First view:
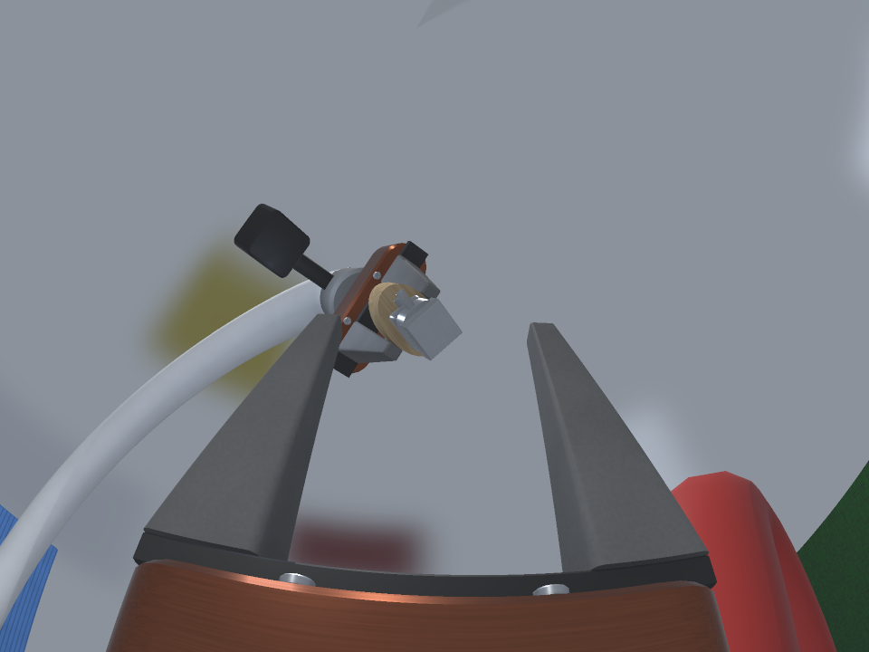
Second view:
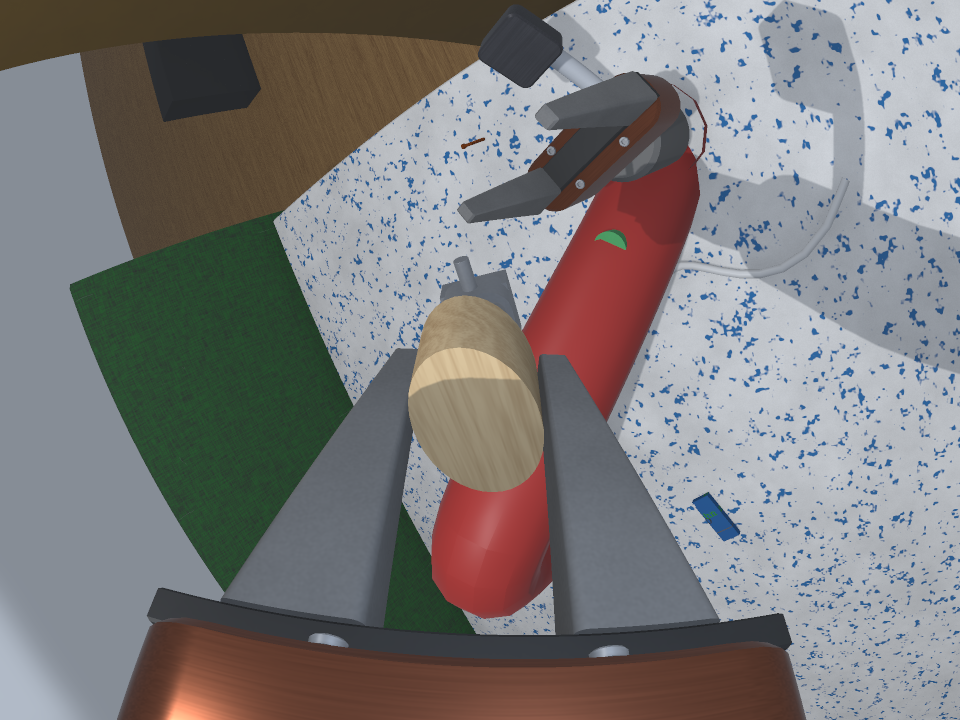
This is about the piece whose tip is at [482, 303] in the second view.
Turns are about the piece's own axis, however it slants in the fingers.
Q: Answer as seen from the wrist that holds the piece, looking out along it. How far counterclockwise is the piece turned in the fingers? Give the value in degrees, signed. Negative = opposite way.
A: 17.8
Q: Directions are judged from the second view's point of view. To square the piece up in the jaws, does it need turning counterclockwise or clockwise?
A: clockwise
